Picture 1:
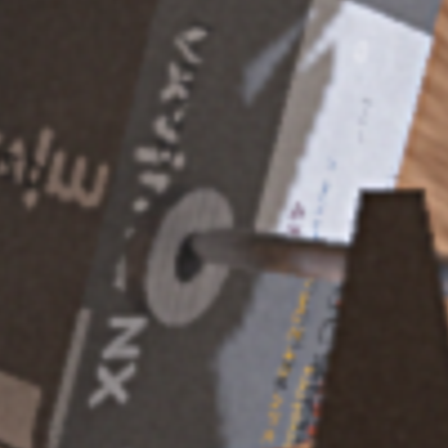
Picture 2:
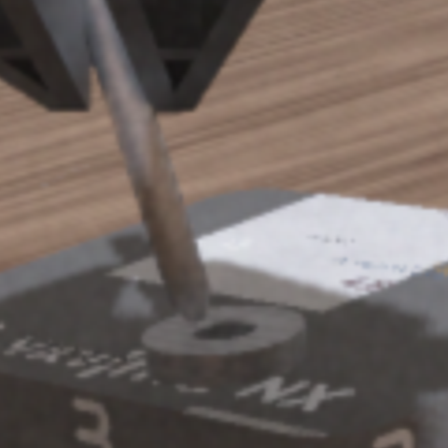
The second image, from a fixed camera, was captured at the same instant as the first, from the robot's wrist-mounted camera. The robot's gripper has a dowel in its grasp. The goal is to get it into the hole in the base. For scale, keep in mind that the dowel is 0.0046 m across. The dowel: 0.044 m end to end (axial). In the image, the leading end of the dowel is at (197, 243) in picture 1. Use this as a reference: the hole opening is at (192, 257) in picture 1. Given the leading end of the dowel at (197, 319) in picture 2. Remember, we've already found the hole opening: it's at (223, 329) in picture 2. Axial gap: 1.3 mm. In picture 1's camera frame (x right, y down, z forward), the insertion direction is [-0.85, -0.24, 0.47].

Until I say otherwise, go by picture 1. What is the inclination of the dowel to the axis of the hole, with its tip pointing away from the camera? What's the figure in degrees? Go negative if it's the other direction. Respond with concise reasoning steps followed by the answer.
If it were straight, the dowel would be seen about 56° from end-on
It's seen about 49° from end-on
Its tail end leans 56 - 49 = 7° closer to the camera, so its tip points farther from the camera
So: 7
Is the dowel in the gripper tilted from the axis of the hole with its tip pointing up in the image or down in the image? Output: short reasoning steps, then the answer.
Tip at (197, 243)
30 mm back along its center line: (414, 271)
If it were straight, that would be at (421, 315)
The difference has a component of 39.4 px up in the image
At about 9.53 px/mm, that's 39.4 / 9.53 = 4.1 mm
Its tail end leans asin(4.1 / 30) = 8° that way, so its tip points down in the image
So: down
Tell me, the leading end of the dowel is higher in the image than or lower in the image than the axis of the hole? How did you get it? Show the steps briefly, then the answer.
Tip at (197, 243), hole at (192, 257)
Gap along the axis ≈ 1.3 mm
Pushed straight in, it lands at (188, 240)
Its miss has a component of 15.7 px up in the image
Scale that way ≈ 8.53 px/mm
Offset = 15.7 / 8.53 = 1.8 mm
So: higher
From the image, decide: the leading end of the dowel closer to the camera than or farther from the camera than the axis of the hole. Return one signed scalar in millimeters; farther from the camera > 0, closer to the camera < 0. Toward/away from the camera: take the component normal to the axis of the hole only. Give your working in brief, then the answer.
Picture 1: tip at (197, 243), hole at (192, 257)
Picture 2: tip at (197, 319), hole at (223, 329)
Let g be the gap along the axis, d the offset away from picture 1's camera, and s the offset downward in picture 1
s ≈ -1.8 mm
In picture 1 it looks 0.0 mm out along the axis: 0.83 g + 0.56 d = 0.0
In picture 2 it looks -2.5 mm across the axis (right is positive): 0.81 d + 0.59 s = -2.5
Solving: g = 1.2 mm, d = -1.8 mm
So: -1.8
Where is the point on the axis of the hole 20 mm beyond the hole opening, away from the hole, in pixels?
(334, 305)
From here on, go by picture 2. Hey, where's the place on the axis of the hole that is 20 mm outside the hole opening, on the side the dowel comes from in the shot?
(203, 138)
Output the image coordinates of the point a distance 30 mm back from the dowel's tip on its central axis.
(108, 38)
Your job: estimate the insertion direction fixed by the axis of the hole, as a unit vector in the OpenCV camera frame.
[0.12, 0.93, 0.34]
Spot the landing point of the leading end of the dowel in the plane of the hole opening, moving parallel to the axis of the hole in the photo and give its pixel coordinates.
(198, 331)
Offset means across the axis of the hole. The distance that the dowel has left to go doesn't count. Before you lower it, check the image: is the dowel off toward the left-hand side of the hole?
Yes
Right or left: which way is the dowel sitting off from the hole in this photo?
left
